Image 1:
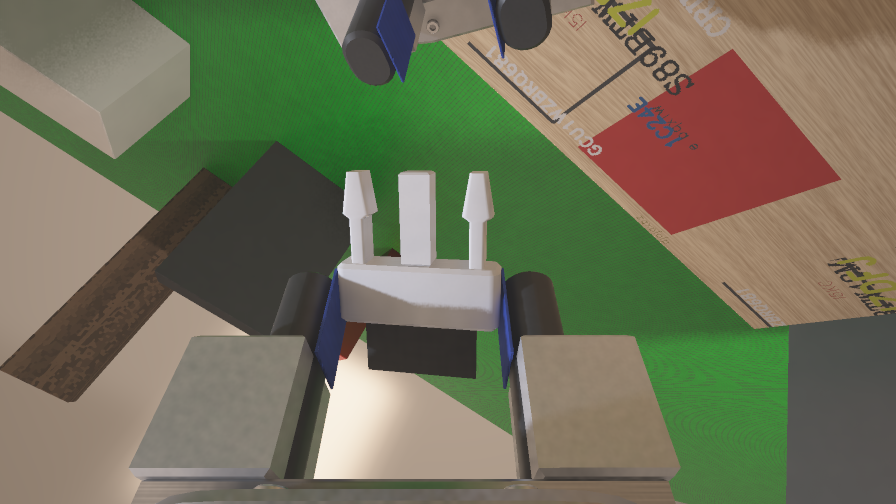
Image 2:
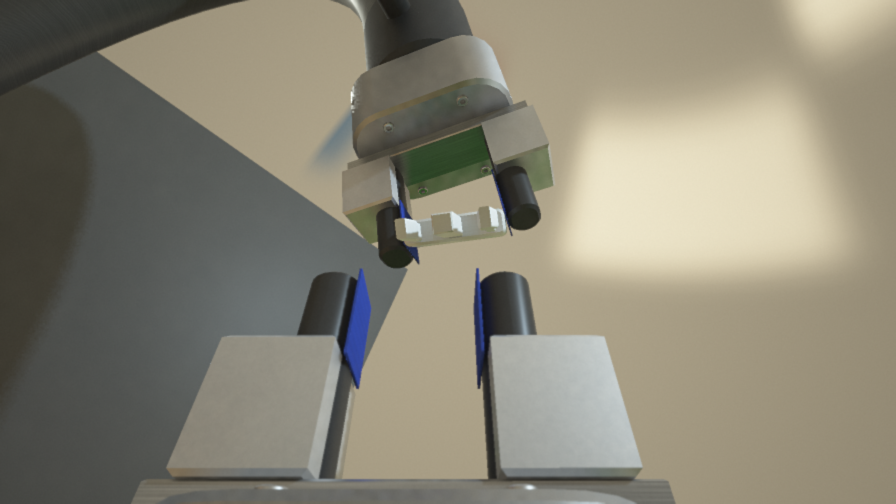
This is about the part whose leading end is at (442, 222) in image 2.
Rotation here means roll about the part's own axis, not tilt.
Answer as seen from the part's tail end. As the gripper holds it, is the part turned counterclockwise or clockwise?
Counterclockwise
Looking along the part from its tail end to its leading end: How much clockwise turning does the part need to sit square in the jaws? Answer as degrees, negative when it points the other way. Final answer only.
9.6
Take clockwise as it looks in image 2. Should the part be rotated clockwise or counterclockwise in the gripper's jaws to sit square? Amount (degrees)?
Counterclockwise, 9.6°
